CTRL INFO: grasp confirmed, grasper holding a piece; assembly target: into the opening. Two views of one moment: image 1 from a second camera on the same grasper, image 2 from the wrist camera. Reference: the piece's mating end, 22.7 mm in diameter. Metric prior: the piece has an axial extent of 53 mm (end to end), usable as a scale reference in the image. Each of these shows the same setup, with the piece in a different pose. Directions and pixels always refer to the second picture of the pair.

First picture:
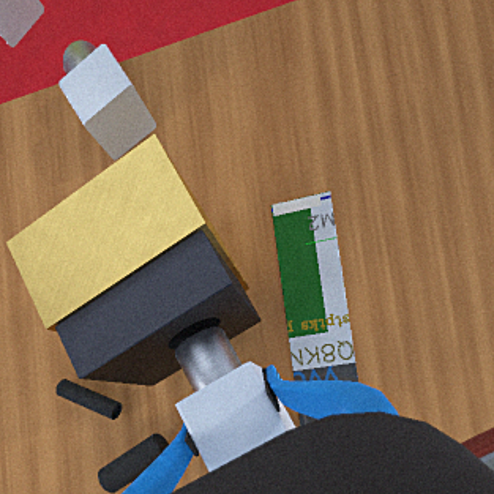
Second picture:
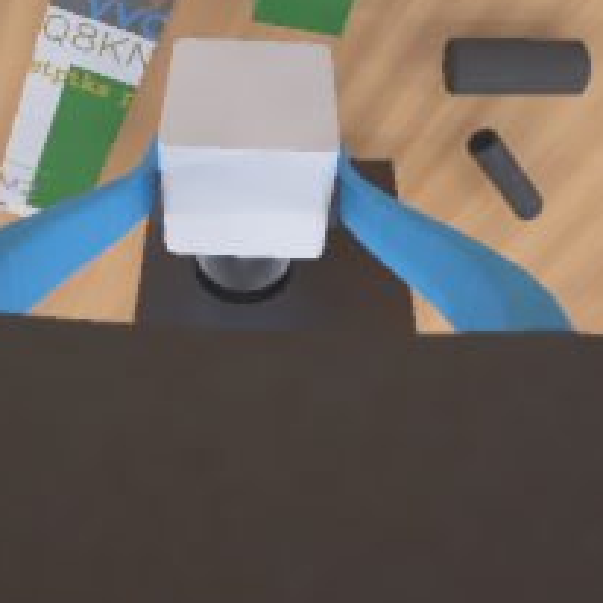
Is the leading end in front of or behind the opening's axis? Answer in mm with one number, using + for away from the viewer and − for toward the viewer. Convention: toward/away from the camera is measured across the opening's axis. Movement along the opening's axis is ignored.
0.0
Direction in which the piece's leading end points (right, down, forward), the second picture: [-0.02, 0.74, 0.67]
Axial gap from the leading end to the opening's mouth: 3.5 mm

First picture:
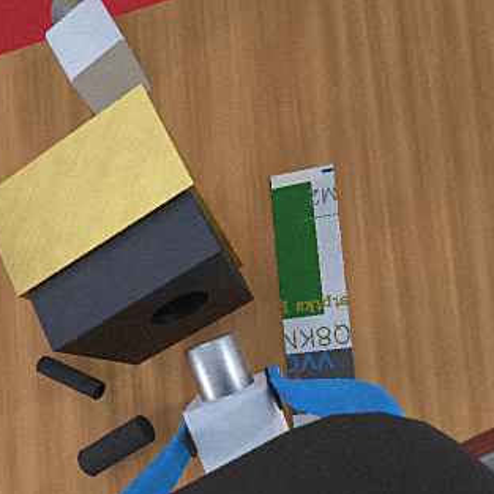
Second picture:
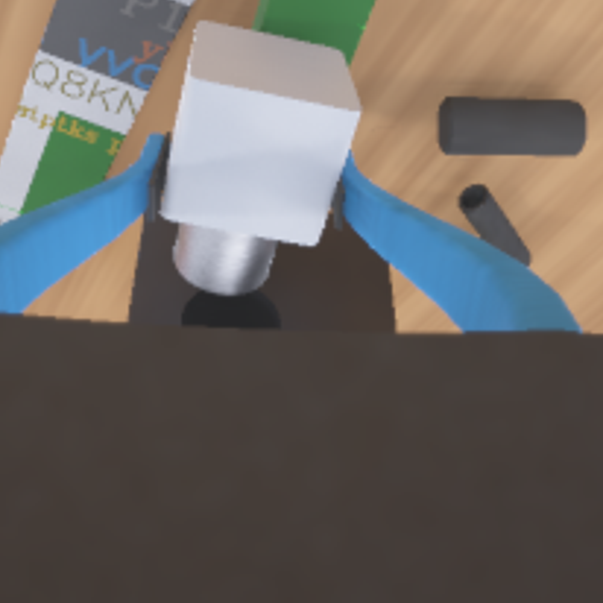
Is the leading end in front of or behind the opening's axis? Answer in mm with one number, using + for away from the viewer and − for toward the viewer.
5.9
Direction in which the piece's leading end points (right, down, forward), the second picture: [-0.22, 0.88, 0.43]
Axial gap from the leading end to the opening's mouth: 15.3 mm

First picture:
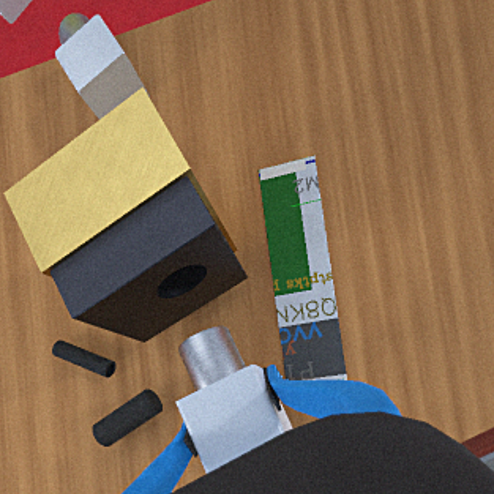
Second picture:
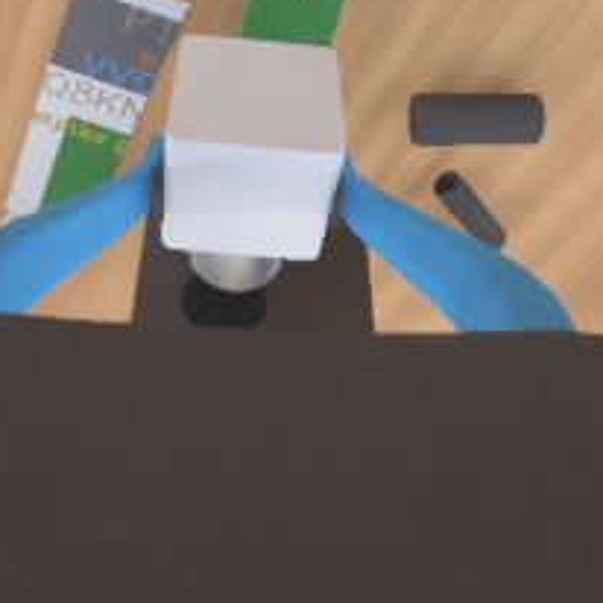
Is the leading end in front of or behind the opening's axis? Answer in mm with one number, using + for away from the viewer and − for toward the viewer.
-6.5
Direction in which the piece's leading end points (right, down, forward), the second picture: [-0.09, 0.75, 0.66]
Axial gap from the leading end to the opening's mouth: 29.0 mm
